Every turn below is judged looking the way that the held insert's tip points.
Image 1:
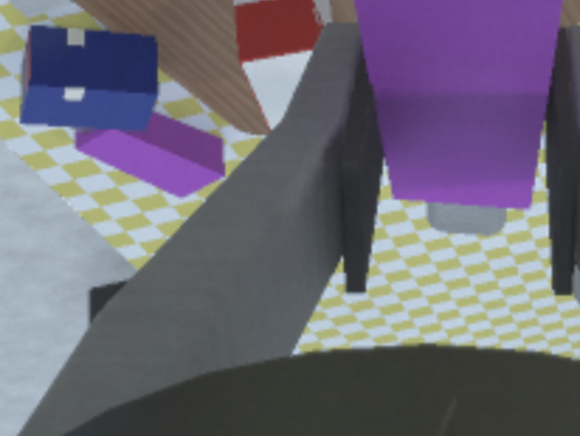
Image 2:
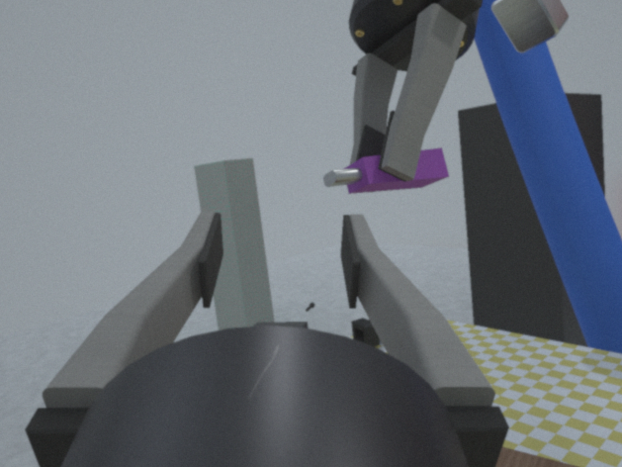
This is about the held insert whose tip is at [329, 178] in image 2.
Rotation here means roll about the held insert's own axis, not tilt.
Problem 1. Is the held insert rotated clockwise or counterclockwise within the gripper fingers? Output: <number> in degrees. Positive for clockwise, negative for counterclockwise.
4
